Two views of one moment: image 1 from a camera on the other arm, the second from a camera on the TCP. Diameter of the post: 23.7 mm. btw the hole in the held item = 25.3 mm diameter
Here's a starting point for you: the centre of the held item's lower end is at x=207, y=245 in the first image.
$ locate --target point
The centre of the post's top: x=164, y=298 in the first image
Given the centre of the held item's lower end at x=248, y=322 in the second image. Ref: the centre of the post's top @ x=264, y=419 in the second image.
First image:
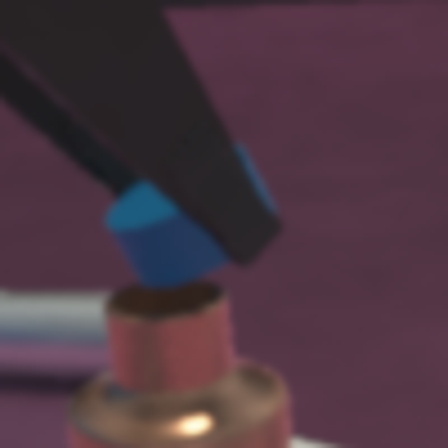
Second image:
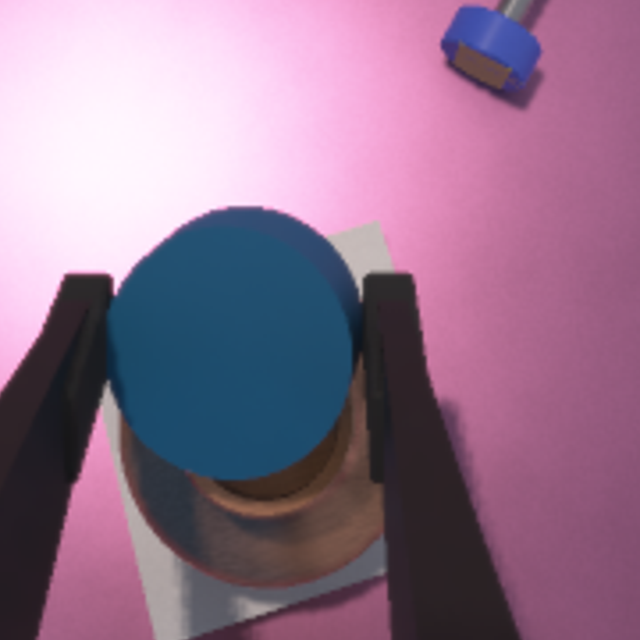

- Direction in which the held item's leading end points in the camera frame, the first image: [0.42, 0.77, 0.49]
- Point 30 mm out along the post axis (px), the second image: x=253, y=415
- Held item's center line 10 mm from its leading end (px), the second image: x=231, y=345
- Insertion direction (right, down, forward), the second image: [0.00, 0.34, 0.94]
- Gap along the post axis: 7 mm
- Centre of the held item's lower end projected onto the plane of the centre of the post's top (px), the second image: x=251, y=326
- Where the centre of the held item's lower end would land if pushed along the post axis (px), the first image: x=211, y=281
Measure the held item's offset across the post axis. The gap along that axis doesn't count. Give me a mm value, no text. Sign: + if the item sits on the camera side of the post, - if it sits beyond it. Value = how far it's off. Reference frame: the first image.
-7
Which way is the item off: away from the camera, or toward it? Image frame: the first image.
away
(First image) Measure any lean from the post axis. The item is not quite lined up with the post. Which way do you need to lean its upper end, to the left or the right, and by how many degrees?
To the right, 21°
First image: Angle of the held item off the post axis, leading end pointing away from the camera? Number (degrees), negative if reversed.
+2
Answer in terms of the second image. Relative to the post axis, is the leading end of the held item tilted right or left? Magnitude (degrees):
Right, 8°
